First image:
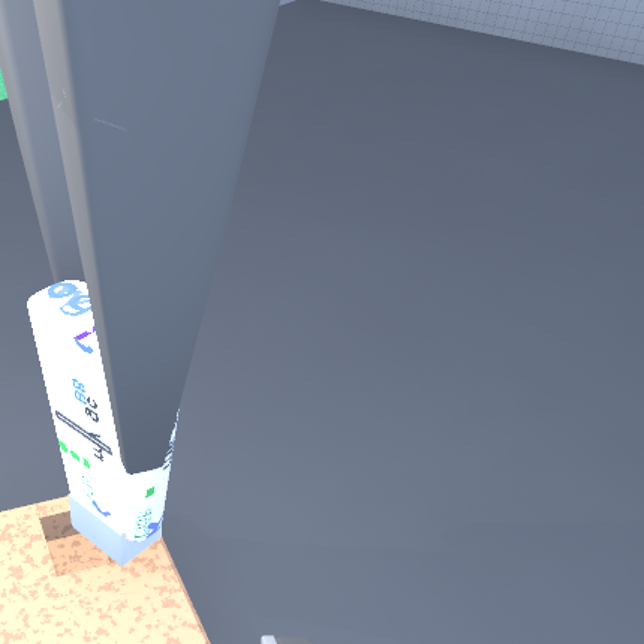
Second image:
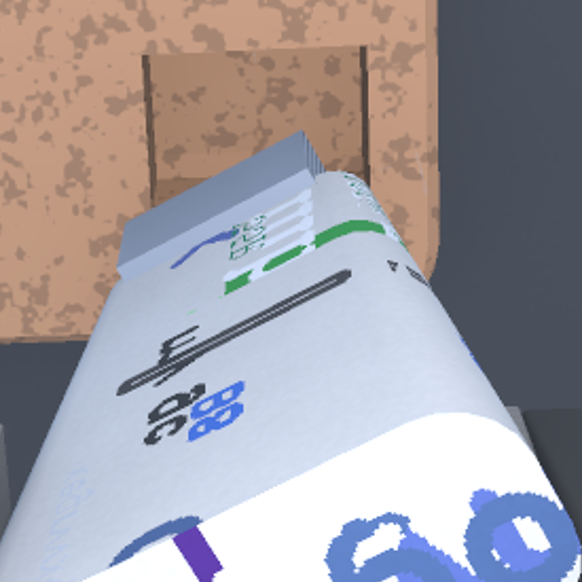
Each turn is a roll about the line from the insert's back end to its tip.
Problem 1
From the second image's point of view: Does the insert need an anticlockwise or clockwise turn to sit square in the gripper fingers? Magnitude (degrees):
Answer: Clockwise, 26.7°

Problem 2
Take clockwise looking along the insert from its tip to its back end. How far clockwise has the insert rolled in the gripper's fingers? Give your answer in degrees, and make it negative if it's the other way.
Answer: 26.7

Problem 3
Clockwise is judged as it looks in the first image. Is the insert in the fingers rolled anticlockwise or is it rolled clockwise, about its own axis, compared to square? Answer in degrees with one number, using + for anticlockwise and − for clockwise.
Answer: 26.7
